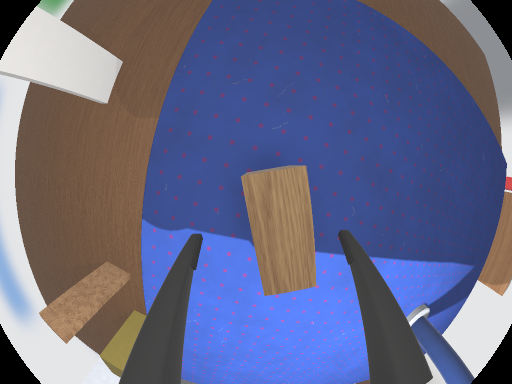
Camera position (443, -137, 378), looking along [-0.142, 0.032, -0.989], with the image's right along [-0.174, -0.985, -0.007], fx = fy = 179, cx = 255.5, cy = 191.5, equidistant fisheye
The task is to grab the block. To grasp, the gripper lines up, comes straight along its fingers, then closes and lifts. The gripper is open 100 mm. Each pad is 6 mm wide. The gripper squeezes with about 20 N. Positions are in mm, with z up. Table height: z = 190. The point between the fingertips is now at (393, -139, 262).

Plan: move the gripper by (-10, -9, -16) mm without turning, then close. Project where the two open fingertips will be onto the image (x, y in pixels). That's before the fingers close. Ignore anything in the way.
(221, 238) and (340, 234)

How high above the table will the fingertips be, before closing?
56 mm

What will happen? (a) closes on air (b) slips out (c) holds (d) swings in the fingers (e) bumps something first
c

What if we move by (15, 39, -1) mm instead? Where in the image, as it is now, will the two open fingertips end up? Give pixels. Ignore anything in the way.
(153, 221) and (285, 223)

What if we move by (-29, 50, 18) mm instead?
(150, 282) and (281, 292)
